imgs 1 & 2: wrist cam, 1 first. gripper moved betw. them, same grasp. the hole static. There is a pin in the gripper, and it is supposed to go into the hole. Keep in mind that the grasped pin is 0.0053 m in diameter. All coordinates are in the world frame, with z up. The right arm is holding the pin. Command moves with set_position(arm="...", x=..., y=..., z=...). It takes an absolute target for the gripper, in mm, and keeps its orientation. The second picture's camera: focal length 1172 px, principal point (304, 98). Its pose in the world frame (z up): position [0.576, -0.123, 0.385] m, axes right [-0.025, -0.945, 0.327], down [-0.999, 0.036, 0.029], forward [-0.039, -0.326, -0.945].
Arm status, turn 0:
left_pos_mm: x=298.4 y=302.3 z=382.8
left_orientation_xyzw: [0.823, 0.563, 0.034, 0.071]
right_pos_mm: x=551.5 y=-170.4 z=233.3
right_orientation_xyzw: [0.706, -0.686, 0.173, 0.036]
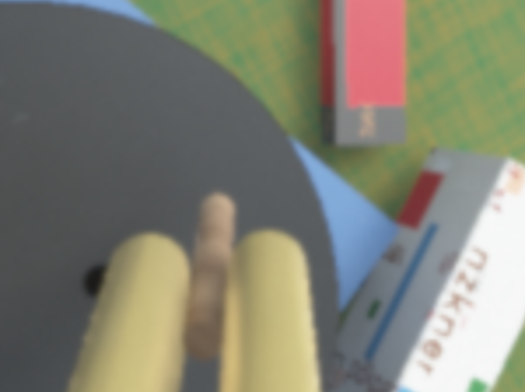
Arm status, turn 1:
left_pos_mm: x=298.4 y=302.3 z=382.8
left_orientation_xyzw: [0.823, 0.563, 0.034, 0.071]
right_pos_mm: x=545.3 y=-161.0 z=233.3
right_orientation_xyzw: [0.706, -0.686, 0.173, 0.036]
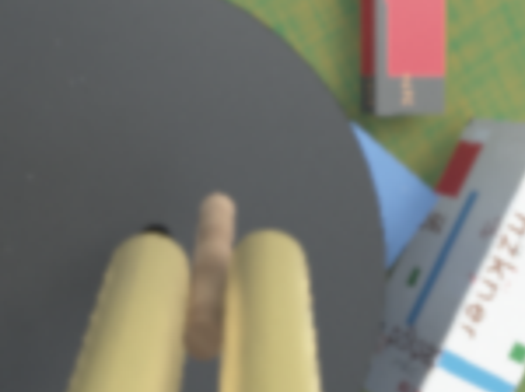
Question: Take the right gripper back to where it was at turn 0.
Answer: set_position(arm="right", x=551.5, y=-170.4, z=233.3)

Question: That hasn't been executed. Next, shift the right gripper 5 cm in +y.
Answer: set_position(arm="right", x=545.3, y=-111.0, z=233.3)
